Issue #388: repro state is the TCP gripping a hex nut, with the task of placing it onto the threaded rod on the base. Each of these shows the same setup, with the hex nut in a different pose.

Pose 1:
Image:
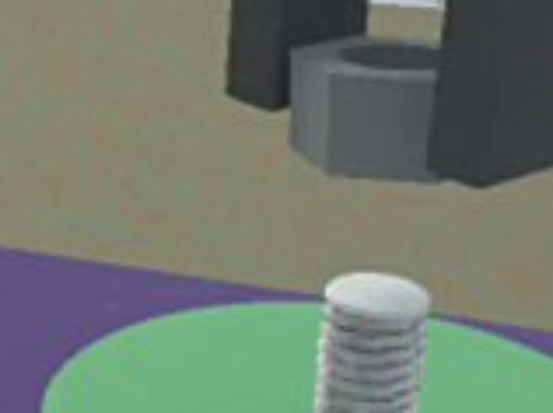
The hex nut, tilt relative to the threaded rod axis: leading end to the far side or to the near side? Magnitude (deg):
near side, 3 deg
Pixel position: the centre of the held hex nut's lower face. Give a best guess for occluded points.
(394, 156)
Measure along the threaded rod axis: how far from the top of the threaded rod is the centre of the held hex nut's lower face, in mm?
22.1 mm

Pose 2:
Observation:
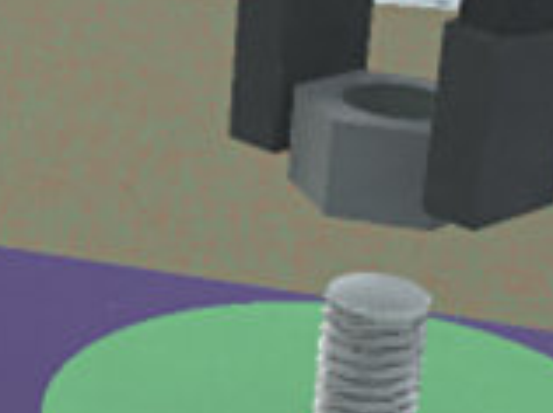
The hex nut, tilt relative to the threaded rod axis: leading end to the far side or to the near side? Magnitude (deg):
0 deg
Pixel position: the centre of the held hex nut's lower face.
(389, 194)
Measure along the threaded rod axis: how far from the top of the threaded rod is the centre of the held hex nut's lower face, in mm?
14.9 mm

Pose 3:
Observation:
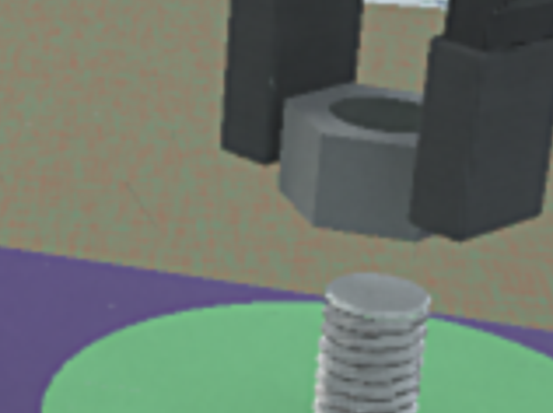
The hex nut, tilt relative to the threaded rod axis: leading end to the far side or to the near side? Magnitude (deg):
0 deg
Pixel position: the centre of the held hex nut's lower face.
(377, 206)
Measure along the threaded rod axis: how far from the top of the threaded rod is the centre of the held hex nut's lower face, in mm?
11.6 mm

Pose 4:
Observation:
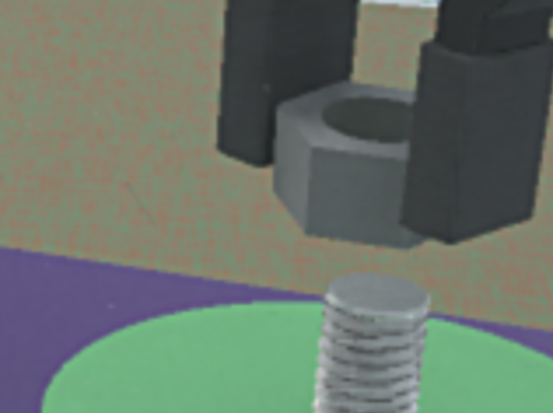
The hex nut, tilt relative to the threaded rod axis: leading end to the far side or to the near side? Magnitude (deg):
far side, 5 deg
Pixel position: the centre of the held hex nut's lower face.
(371, 207)
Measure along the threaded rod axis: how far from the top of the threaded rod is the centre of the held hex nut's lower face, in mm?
10.2 mm

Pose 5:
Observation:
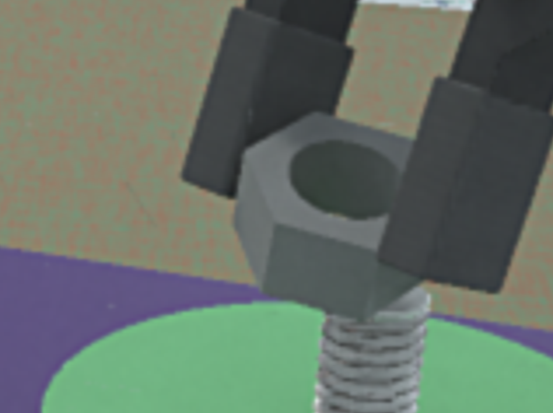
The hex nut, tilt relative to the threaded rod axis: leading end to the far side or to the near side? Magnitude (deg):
far side, 20 deg
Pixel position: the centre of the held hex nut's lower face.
(330, 252)
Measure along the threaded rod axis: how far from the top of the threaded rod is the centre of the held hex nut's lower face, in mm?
5.3 mm

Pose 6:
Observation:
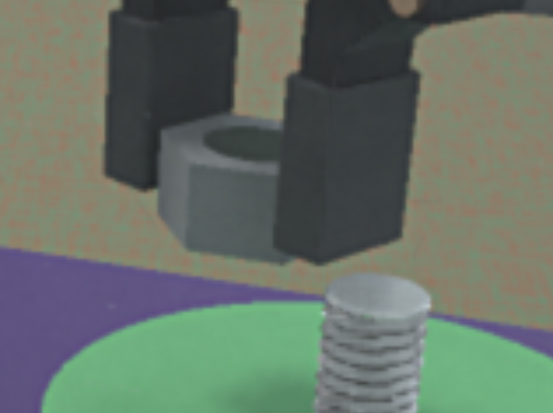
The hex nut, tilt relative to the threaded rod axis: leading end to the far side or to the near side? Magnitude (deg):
0 deg
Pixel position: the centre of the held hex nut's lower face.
(251, 229)
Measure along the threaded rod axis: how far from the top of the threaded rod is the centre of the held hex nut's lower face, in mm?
0.7 mm

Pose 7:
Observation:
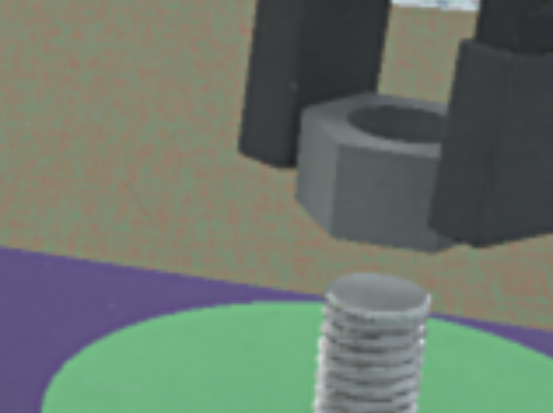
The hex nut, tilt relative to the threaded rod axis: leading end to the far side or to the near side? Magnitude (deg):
0 deg
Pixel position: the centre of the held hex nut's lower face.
(395, 216)
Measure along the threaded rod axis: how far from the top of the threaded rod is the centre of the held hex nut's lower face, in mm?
11.4 mm
